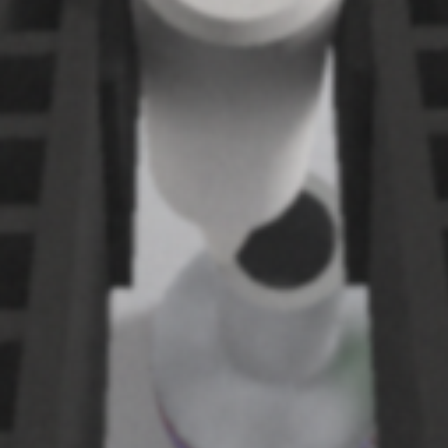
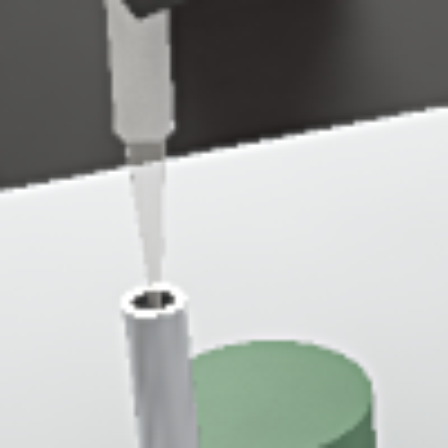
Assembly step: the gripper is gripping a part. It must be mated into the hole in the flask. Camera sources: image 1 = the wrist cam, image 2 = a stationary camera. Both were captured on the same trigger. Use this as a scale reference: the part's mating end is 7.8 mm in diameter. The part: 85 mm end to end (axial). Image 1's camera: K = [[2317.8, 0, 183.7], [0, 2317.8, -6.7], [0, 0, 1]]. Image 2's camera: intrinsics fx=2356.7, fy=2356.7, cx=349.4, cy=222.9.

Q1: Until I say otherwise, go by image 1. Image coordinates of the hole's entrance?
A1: [283, 237]
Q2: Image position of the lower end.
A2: [222, 256]
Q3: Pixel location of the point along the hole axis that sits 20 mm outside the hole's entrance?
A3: [287, 178]
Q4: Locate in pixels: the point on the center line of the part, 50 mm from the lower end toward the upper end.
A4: [229, 110]
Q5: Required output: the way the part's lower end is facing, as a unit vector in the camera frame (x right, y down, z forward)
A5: [0.01, 0.29, 0.96]
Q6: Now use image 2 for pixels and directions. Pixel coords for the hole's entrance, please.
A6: [153, 300]
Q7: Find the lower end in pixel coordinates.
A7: [156, 312]
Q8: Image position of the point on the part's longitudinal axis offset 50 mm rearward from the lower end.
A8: [140, 68]
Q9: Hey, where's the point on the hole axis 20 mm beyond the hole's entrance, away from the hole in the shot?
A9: [143, 207]
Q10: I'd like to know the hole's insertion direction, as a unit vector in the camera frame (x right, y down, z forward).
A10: [0.06, 0.88, 0.46]
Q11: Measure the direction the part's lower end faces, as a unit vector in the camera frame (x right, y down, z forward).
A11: [0.02, 0.89, 0.45]
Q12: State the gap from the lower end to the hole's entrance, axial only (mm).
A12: 0.2 mm
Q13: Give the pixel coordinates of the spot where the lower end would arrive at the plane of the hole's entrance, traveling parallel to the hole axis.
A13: [156, 313]
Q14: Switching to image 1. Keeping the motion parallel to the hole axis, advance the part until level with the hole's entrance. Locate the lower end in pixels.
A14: [222, 256]
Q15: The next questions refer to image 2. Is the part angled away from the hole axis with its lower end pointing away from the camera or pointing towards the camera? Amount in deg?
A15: towards, 1°
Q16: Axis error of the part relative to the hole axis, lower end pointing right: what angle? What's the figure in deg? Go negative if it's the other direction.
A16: -2
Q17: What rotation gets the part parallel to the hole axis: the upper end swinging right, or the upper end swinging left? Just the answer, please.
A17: left
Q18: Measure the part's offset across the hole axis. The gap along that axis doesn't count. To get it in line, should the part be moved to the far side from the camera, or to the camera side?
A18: To the far side from the camera, 5.3 mm.
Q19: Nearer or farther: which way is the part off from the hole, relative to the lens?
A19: Nearer
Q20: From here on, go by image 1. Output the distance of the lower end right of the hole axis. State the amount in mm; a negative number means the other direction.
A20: -5.0
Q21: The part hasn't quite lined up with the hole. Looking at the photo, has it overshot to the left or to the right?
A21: It has overshot to the left.
